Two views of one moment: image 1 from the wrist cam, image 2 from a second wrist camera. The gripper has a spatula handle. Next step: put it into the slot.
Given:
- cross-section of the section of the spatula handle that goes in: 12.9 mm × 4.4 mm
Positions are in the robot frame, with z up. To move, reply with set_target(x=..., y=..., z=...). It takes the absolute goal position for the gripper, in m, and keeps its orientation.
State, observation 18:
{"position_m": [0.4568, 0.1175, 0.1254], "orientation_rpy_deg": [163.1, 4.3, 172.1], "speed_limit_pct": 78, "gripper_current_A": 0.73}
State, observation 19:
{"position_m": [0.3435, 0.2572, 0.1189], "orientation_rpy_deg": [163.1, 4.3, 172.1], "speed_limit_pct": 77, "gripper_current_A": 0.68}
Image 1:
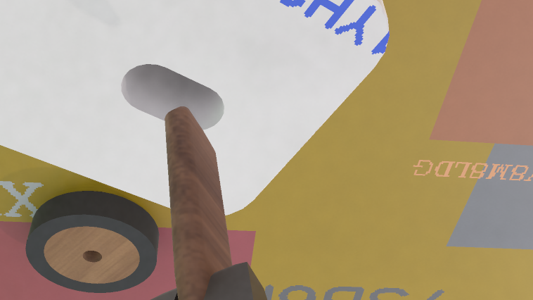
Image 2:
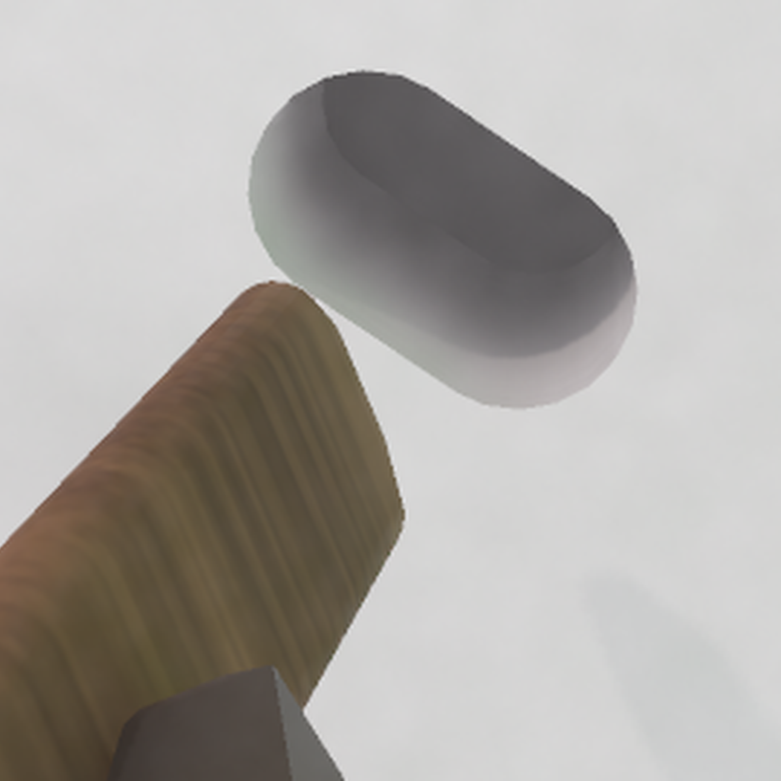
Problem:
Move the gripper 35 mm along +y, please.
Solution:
set_target(x=0.3435, y=0.2922, z=0.1189)
